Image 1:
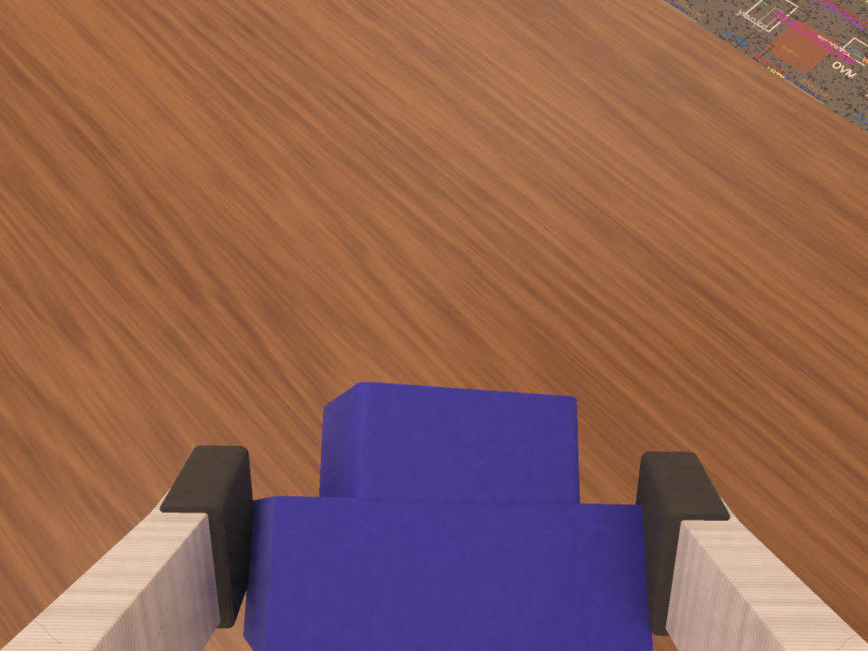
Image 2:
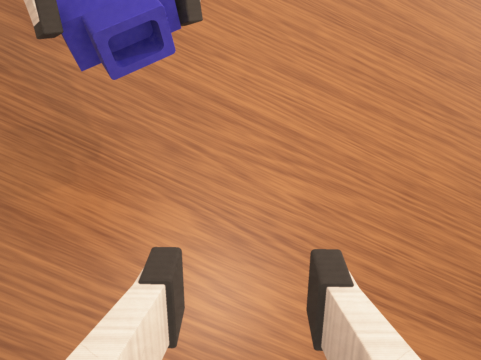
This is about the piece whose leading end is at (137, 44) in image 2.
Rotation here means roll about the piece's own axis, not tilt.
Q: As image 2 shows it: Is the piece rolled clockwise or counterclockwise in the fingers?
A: Counterclockwise
